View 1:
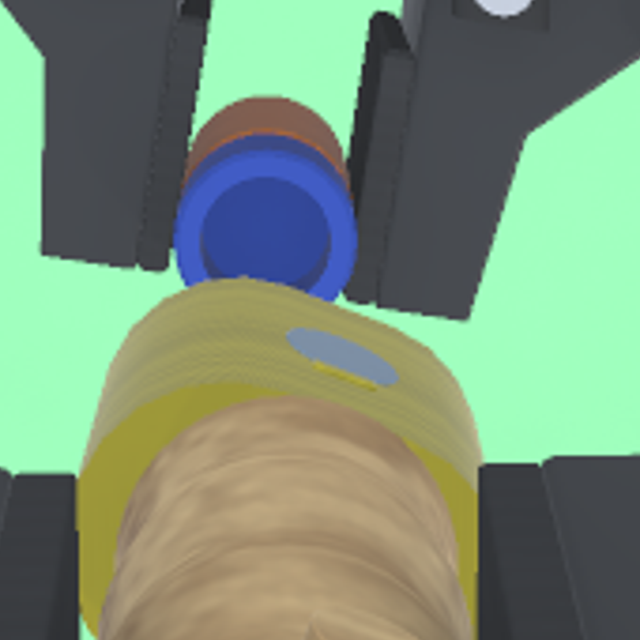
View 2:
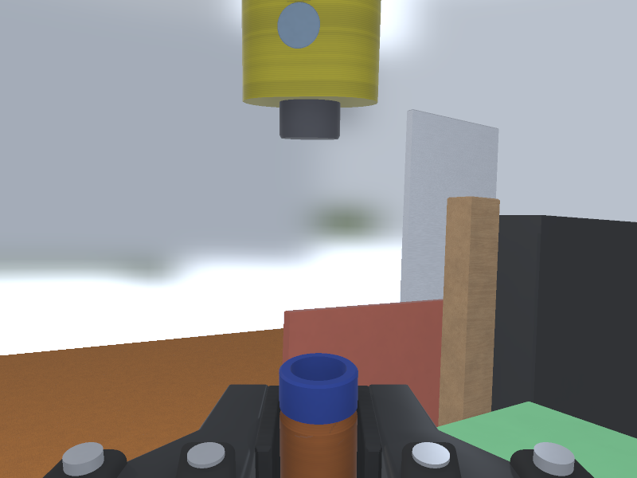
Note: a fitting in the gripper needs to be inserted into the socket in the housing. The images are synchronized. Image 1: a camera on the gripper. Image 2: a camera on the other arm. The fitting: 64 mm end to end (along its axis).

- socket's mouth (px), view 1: (265, 242)
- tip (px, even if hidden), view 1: (289, 403)
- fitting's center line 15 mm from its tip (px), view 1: (287, 502)
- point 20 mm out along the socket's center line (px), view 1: (264, 320)
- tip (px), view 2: (309, 138)
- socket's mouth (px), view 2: (318, 367)
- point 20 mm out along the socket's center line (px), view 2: (318, 246)
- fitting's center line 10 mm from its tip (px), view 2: (310, 68)
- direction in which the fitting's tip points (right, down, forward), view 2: [-0.01, 0.99, 0.16]
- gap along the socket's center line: 36.5 mm
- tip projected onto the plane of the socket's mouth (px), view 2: (310, 368)
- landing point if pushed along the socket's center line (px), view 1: (285, 241)
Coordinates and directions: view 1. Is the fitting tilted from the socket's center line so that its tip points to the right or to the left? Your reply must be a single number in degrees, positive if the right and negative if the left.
1
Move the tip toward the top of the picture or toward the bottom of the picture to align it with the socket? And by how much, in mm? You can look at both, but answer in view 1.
0.0 mm
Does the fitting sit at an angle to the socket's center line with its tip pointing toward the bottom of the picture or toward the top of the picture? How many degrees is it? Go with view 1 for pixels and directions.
0°
